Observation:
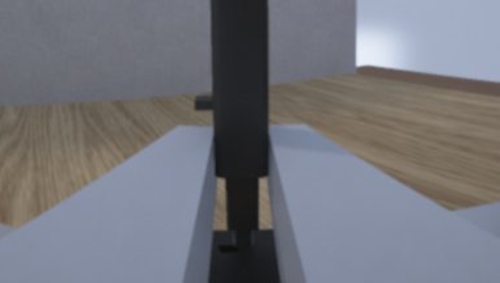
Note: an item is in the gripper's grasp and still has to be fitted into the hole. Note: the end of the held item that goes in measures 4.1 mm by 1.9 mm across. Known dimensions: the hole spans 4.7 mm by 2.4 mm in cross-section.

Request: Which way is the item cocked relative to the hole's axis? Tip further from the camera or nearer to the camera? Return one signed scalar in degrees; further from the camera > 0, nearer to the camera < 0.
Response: 0.7
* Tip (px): (243, 244)
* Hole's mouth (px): (229, 248)
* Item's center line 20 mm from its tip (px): (241, 155)
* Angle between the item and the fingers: 88.8°
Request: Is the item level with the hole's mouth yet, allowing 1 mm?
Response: Yes
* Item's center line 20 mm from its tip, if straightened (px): (241, 155)
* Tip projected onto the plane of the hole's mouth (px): (243, 245)
